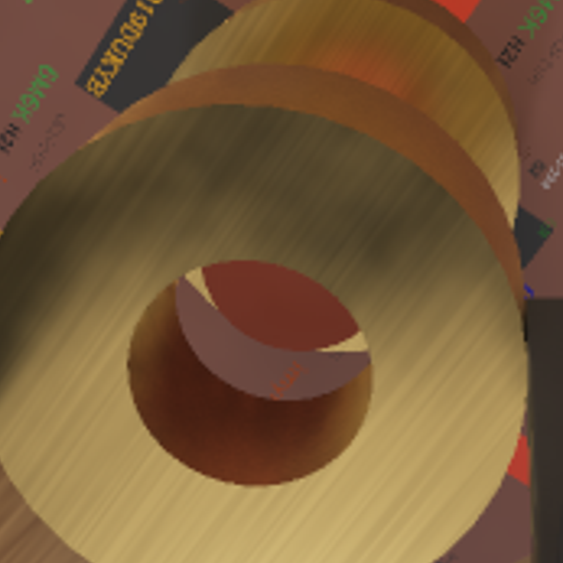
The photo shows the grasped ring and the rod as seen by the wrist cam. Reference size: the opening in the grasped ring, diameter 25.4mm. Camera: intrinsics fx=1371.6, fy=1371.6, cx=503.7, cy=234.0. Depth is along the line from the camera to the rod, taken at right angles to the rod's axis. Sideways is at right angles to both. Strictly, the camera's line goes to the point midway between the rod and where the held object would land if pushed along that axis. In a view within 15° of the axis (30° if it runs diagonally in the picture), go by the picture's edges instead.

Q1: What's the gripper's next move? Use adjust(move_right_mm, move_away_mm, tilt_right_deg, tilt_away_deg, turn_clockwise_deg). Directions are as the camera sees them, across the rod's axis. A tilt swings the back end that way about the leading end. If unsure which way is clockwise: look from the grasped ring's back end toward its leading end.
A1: adjust(-0.5, -0.9, 0, 0, 0)
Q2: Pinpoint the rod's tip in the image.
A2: [296, 261]
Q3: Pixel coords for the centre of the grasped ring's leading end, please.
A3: [282, 302]
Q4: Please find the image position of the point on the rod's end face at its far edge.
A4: [260, 342]
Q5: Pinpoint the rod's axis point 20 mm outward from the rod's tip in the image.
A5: [271, 318]
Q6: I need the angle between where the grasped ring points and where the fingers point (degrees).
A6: 0°
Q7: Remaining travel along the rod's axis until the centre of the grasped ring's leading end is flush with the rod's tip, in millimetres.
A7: 12.2 mm
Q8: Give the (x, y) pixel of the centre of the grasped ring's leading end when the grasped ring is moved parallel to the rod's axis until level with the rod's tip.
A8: [297, 268]
